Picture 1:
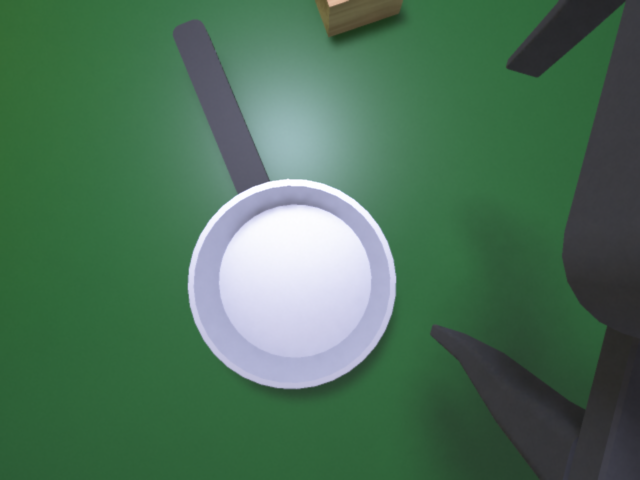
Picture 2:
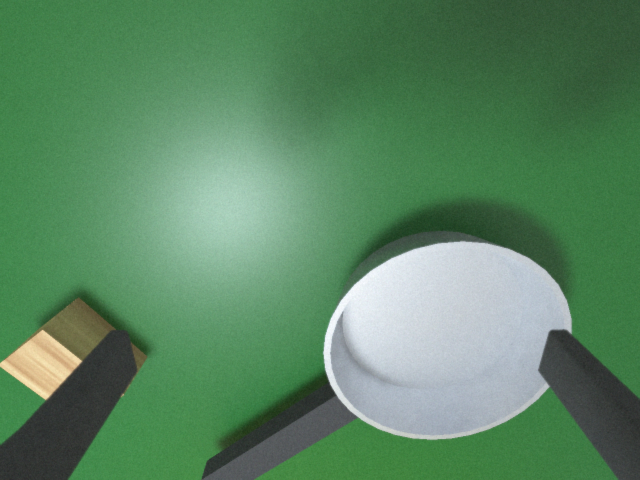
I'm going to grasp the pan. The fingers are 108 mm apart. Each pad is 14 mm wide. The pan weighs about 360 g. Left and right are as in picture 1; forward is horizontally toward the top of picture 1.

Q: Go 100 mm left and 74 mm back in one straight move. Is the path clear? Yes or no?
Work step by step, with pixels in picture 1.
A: Path of the gripper's tip: (486, 198) to (233, 388)
Height above the table: 115 mm to 115 mm
Nothing is in the way.
Answer: Yes
